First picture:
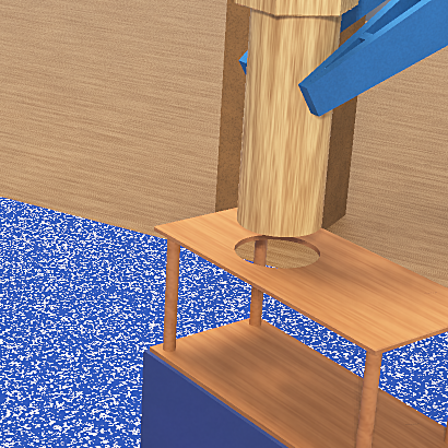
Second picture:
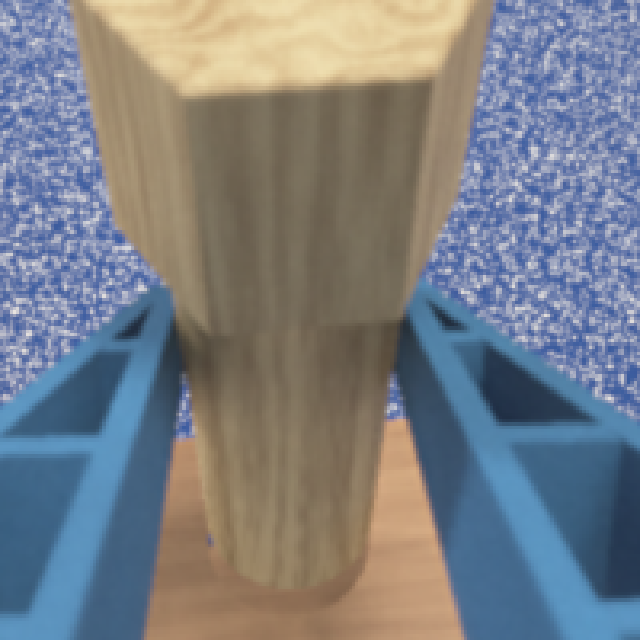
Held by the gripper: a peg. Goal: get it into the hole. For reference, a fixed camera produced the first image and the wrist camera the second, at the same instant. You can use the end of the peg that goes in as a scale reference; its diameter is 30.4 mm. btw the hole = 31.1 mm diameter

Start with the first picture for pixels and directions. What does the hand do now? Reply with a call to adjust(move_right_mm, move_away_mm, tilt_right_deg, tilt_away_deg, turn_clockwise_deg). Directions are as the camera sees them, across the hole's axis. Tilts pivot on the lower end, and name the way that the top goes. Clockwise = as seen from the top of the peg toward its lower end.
adjust(0.1, -0.1, 0, 0, 0)
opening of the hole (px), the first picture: (277, 251)
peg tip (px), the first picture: (279, 221)
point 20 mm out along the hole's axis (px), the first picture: (281, 199)
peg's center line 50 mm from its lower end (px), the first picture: (290, 85)
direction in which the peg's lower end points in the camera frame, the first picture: [-0.03, 0.92, 0.40]
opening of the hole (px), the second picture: (288, 538)
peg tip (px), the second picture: (289, 510)
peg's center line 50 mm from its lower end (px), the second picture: (288, 348)
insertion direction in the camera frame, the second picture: [0.02, 0.62, 0.79]
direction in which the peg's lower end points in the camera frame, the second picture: [0.02, 0.62, 0.79]
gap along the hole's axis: 11.6 mm
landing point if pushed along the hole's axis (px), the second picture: (289, 538)
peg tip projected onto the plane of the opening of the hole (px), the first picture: (276, 250)
